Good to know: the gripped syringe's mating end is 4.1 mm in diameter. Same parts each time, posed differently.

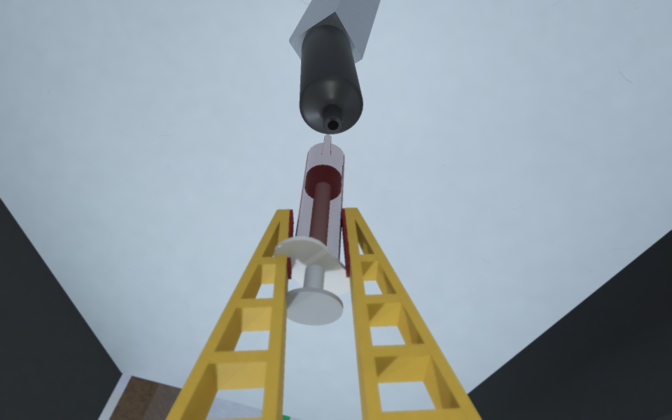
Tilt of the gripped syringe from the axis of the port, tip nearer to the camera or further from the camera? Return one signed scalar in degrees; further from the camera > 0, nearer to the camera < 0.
-6
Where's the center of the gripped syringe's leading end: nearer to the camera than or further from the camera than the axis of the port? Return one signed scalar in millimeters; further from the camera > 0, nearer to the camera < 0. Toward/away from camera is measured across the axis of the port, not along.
2.1
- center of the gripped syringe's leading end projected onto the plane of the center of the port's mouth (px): (327, 129)
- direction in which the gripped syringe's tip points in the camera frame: [0.04, -0.71, 0.70]

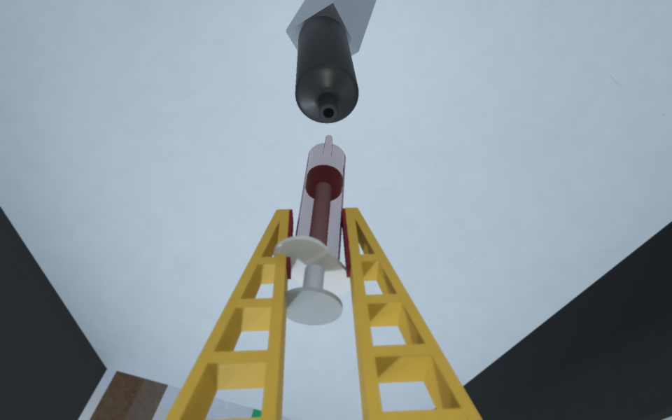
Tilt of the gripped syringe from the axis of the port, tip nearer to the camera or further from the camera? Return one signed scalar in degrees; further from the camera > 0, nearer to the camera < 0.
-5
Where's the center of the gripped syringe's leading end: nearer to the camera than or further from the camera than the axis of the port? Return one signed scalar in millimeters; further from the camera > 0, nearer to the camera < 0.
6.6
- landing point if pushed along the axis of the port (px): (328, 125)
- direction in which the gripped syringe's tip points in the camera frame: [0.05, -0.71, 0.70]

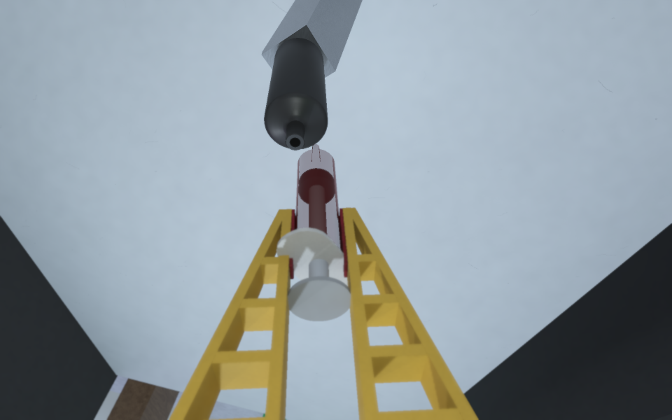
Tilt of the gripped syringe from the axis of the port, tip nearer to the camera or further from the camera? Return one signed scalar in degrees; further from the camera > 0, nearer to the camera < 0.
0
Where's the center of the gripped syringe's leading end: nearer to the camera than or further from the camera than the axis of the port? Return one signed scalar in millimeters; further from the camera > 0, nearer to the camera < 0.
0.2
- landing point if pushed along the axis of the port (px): (315, 143)
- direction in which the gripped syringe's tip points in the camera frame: [-0.05, -0.64, 0.77]

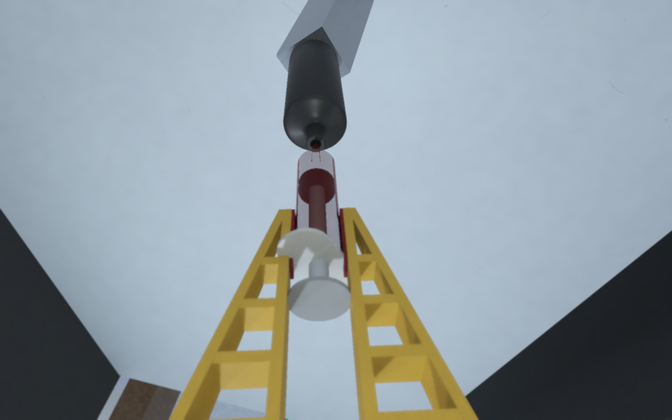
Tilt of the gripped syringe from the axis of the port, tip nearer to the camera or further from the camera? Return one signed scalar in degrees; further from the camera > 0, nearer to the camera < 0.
0
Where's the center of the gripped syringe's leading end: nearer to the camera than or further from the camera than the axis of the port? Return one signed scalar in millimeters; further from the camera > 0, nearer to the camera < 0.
0.0
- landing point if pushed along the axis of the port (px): (315, 144)
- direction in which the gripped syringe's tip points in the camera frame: [-0.05, -0.64, 0.77]

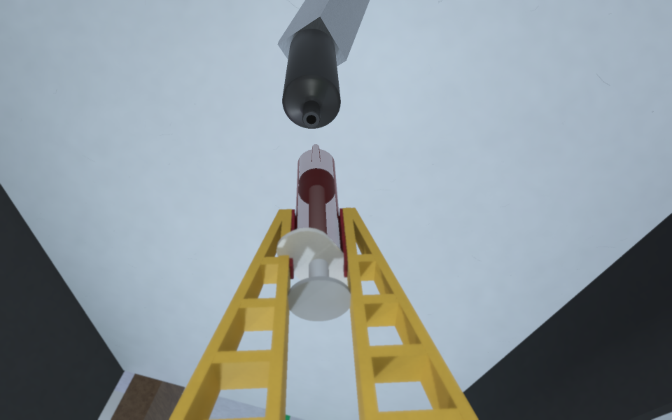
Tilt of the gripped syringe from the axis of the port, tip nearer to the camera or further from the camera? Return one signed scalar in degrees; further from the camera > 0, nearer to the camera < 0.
0
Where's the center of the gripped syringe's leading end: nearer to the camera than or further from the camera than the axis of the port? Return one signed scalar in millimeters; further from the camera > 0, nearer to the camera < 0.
0.5
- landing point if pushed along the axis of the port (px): (315, 120)
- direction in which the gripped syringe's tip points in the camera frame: [-0.05, -0.64, 0.77]

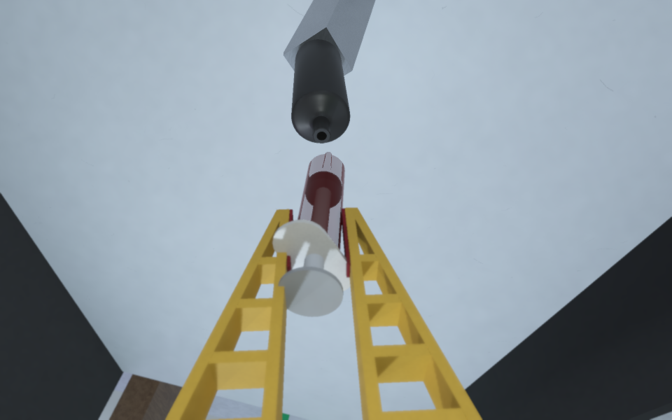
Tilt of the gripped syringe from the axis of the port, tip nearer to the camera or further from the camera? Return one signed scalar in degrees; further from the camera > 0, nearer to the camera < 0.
5
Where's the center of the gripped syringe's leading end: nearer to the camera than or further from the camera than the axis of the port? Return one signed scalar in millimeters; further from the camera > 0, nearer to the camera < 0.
-1.2
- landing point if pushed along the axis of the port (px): (327, 133)
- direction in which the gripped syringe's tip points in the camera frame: [0.05, -0.57, 0.82]
